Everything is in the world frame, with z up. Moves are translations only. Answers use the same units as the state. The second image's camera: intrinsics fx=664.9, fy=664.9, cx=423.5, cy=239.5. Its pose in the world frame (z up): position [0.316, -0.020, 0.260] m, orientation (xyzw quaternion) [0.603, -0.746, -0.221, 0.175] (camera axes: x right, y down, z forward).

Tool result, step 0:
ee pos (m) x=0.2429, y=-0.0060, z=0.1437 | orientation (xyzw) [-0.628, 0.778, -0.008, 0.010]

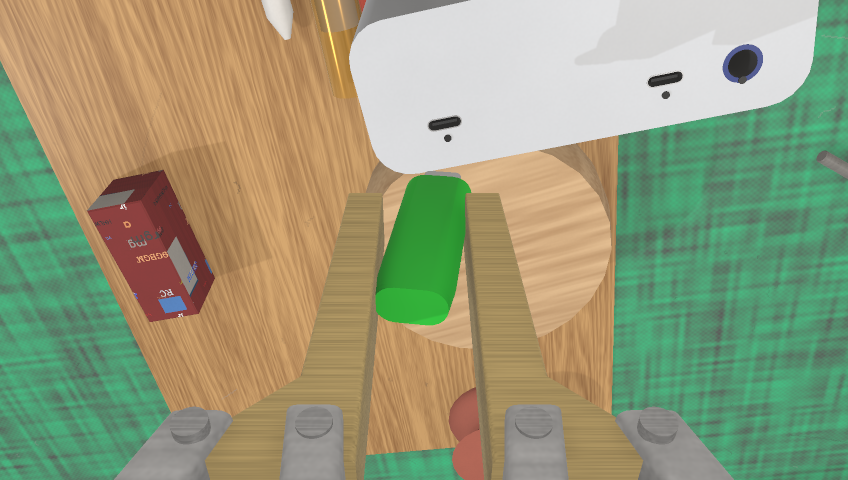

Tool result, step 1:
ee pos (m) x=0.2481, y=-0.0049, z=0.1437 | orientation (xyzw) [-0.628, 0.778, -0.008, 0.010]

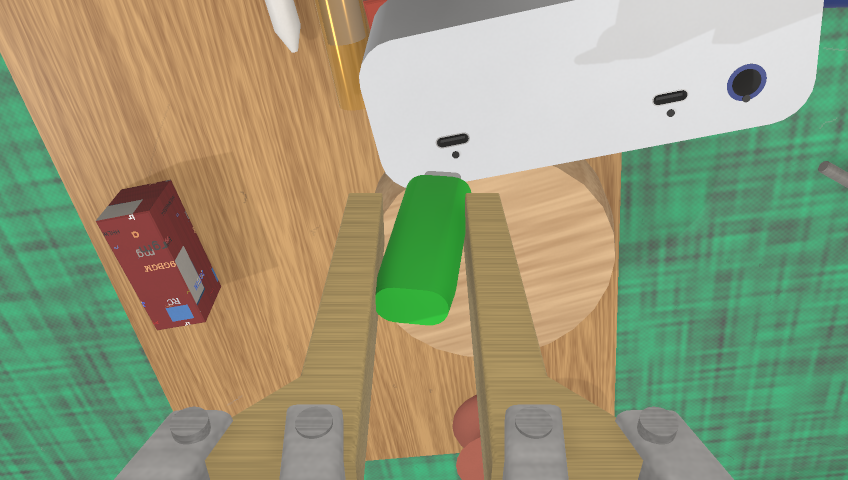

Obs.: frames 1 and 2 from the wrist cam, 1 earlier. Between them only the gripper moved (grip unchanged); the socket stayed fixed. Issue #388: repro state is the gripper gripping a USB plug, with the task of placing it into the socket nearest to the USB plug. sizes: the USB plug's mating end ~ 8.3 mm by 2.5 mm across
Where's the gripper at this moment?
x=0.2481, y=-0.0049, z=0.1437
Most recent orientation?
[-0.628, 0.778, -0.008, 0.010]
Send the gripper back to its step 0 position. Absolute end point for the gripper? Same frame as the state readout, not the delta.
x=0.2429, y=-0.0060, z=0.1437
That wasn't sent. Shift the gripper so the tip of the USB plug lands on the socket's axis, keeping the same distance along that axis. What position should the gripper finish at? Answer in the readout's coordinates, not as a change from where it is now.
x=0.2432, y=-0.0071, z=0.1437
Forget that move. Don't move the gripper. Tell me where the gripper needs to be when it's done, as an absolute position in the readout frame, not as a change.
x=0.2481, y=-0.0049, z=0.1437
